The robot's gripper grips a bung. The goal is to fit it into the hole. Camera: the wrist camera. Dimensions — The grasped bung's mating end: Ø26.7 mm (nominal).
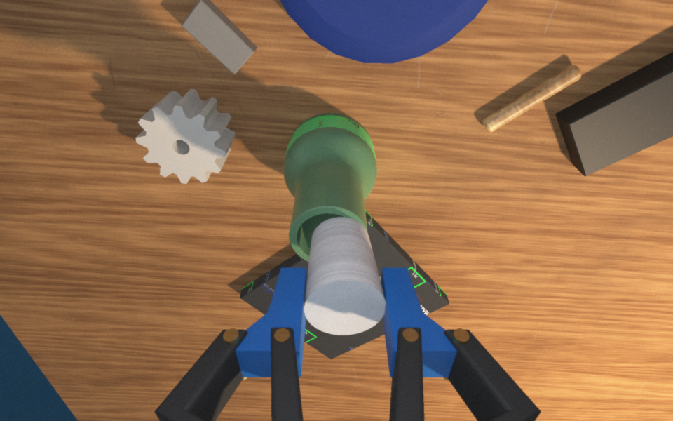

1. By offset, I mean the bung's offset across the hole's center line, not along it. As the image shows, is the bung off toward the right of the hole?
Yes
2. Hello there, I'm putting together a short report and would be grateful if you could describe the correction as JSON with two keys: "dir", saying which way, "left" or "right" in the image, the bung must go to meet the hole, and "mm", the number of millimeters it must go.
{"dir": "left", "mm": 5.0}
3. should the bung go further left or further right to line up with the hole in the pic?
further left
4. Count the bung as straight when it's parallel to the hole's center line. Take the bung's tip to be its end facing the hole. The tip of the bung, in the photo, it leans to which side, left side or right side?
left
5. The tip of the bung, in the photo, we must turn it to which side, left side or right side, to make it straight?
right
